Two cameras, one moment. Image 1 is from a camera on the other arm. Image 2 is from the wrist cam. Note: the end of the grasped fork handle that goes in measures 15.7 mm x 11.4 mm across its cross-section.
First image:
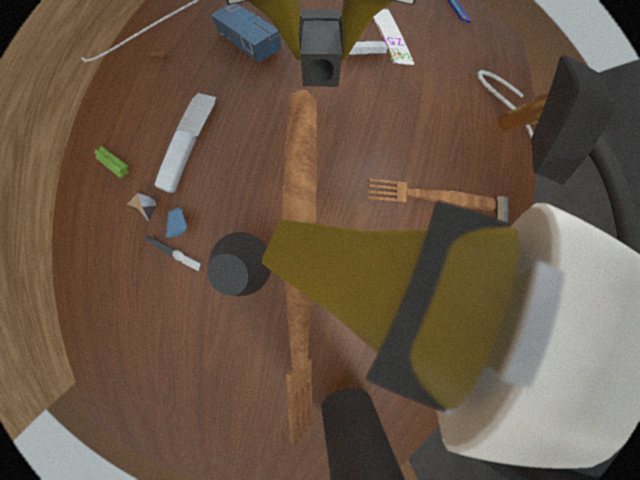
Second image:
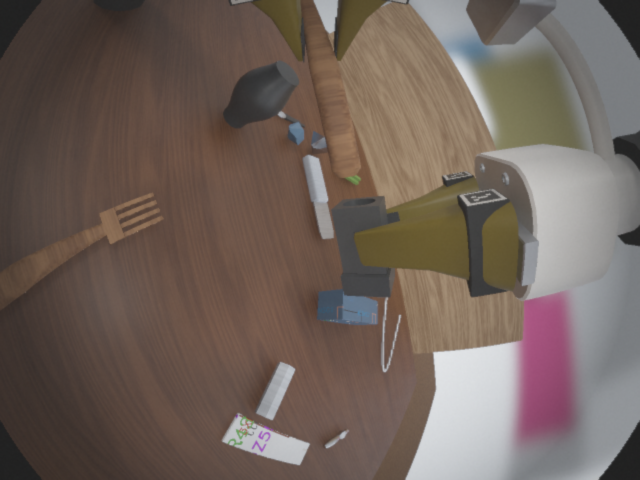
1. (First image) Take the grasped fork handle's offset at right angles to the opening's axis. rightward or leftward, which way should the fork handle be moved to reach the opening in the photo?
rightward

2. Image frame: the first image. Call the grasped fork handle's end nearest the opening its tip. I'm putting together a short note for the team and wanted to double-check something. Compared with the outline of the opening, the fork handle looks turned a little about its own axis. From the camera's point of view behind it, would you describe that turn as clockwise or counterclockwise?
Counterclockwise

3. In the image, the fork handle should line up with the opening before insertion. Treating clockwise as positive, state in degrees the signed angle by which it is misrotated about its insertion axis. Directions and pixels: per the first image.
-22.6°

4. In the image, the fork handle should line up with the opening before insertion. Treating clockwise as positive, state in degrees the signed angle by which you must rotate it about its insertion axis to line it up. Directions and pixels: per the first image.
+22.6°

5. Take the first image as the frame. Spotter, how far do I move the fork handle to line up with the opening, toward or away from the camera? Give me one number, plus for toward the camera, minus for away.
+6 mm

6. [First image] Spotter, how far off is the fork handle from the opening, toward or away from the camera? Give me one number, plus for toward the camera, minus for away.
-6 mm
